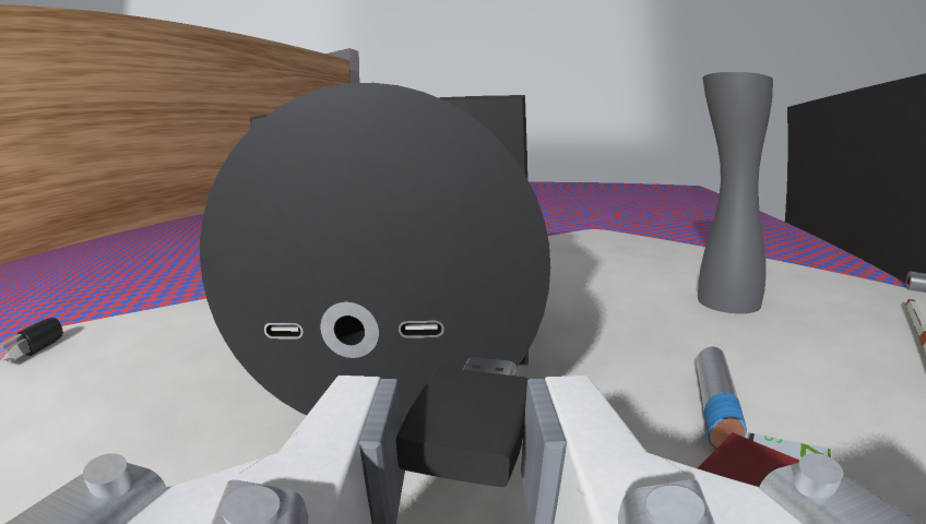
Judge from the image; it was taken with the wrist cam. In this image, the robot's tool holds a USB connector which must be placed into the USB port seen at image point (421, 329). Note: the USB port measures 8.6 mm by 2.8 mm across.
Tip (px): x=491, y=364
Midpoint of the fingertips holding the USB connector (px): x=462, y=427
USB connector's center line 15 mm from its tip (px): x=470, y=417
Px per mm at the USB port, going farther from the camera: 4.4
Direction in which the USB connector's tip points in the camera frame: [0.25, -0.27, 0.93]
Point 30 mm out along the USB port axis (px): x=403, y=405
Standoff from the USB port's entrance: 20.0 mm
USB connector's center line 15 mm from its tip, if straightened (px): x=498, y=414
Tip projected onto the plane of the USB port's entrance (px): x=485, y=321
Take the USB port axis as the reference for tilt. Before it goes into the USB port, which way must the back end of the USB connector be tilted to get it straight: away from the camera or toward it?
The back end must be tilted 3.5° toward the camera.
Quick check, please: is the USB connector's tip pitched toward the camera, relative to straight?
Yes
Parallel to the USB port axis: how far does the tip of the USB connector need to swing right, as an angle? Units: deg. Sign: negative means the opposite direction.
-14.2
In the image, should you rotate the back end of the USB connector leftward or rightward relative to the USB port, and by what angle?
Rightward, 14.2°
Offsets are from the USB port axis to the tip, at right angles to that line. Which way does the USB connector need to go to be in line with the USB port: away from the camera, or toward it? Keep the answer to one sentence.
It needs to go away from the camera.
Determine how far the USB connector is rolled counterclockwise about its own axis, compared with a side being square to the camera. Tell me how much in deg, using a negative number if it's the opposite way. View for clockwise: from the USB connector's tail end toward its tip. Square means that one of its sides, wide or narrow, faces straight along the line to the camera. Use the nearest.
17.7
